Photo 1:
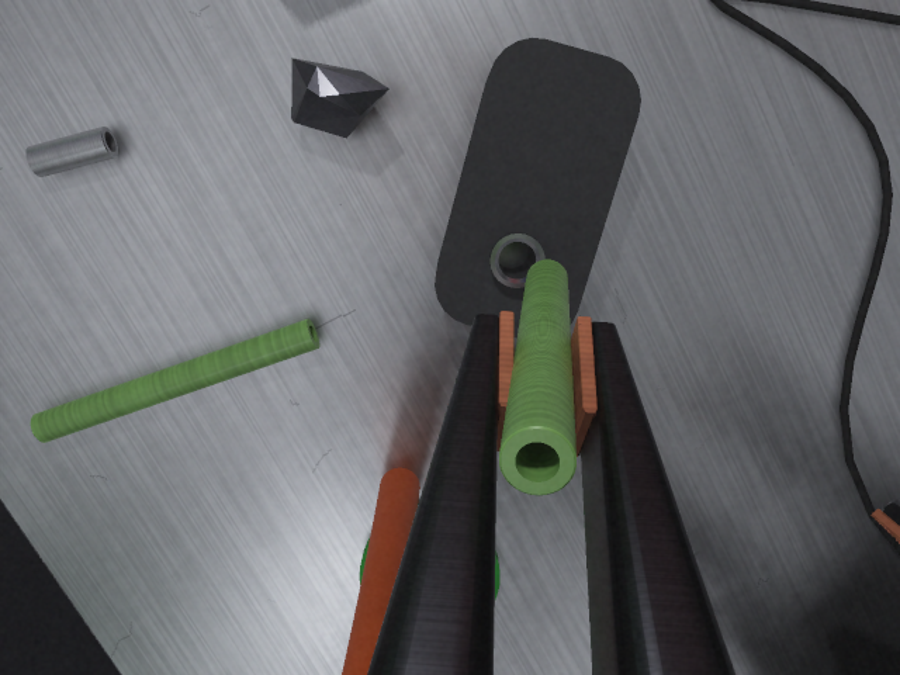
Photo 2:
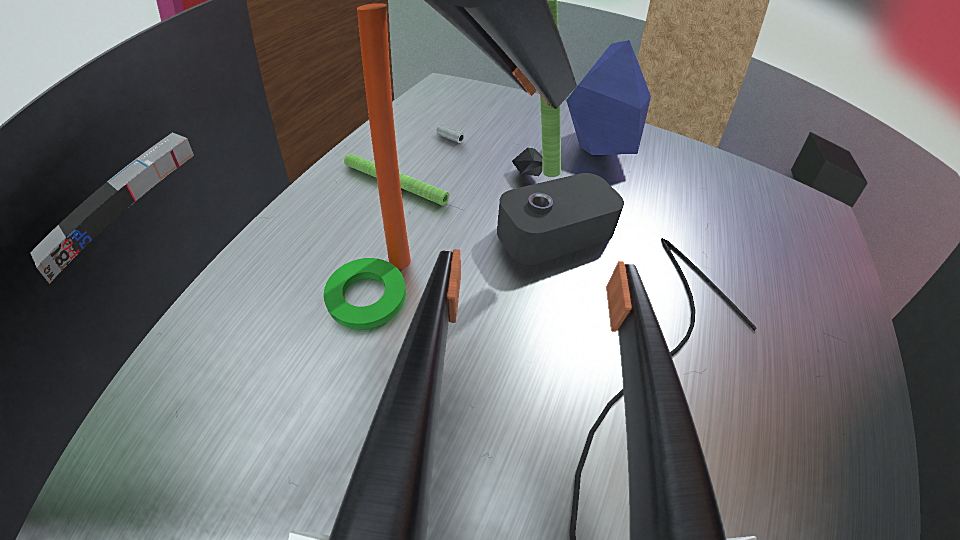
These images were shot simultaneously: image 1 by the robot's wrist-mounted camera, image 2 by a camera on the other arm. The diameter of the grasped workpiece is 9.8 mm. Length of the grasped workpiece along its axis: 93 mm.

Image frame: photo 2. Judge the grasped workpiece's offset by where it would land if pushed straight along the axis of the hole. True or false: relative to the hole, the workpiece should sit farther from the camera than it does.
True
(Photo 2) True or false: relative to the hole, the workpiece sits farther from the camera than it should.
False
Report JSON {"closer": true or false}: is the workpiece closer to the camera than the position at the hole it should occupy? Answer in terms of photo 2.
{"closer": true}
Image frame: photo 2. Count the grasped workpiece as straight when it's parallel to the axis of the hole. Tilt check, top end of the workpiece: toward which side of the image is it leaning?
Left
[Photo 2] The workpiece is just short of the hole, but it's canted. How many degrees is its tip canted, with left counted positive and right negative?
-9°
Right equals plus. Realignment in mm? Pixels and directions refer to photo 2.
-3.2 mm
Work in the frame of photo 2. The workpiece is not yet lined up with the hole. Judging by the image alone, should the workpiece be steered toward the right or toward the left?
Toward the left
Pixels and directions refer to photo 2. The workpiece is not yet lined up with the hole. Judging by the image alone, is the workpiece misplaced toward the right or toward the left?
Toward the right
